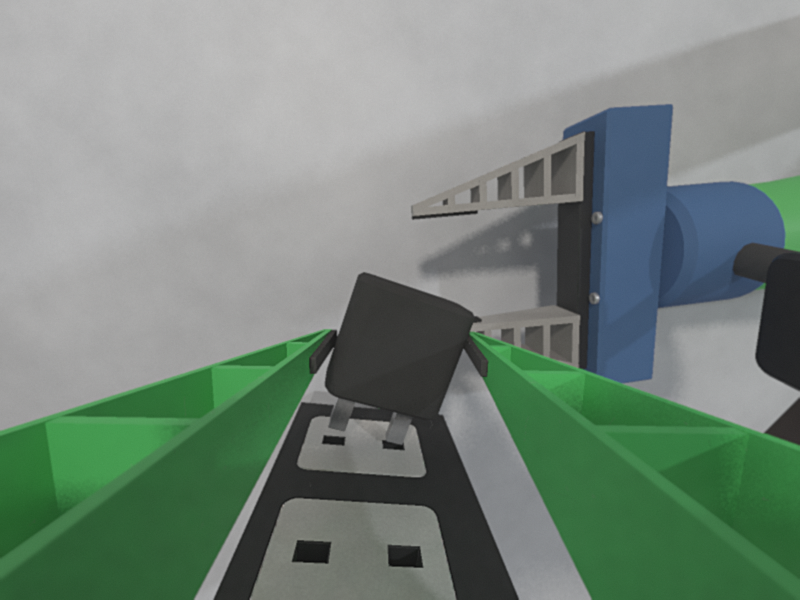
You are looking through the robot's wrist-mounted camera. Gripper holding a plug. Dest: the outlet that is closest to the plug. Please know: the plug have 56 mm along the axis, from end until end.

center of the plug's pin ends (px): (365, 434)
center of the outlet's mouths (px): (363, 442)
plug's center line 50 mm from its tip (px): (410, 307)
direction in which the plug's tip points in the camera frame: [-0.33, 0.94, 0.12]
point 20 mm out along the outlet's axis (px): (370, 391)
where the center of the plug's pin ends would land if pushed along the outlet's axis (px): (364, 442)
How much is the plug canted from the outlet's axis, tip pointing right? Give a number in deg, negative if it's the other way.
-12
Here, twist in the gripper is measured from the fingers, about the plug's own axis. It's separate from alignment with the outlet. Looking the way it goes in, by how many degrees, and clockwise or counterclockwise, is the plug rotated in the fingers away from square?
It's rotated 9° counterclockwise away from square.
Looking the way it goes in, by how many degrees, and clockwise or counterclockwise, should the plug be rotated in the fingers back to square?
It should be rotated 9° clockwise back to square.
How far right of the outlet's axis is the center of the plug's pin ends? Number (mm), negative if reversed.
0.1
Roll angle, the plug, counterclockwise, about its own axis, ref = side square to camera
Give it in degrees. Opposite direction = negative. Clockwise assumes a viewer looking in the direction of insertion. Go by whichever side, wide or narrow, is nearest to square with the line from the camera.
14
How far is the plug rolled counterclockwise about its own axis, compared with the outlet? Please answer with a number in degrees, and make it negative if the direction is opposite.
4
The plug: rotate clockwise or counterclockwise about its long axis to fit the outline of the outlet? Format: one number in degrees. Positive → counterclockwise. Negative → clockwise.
-4
